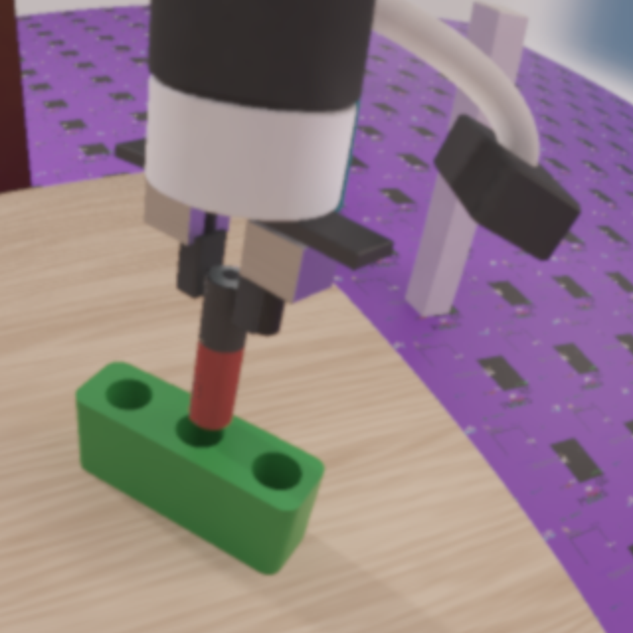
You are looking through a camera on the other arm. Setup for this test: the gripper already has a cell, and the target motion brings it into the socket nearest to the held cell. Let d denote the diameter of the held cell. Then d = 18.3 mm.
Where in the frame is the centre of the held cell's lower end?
(210, 415)
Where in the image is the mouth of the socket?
(200, 430)
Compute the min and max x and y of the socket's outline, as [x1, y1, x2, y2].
[175, 413, 224, 448]
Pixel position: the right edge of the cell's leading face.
(232, 418)
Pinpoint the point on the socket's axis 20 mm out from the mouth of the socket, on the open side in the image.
(203, 394)
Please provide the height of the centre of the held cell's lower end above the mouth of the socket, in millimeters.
6.2 mm
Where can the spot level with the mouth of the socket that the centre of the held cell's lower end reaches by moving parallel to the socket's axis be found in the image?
(209, 425)
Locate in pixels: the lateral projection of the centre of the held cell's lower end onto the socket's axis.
(201, 419)
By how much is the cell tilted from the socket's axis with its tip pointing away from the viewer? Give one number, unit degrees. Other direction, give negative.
-4
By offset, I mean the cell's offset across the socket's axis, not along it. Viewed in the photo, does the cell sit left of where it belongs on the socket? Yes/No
No
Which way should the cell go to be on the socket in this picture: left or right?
left
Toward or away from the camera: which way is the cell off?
Away from the camera
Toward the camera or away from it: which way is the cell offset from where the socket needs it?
Away
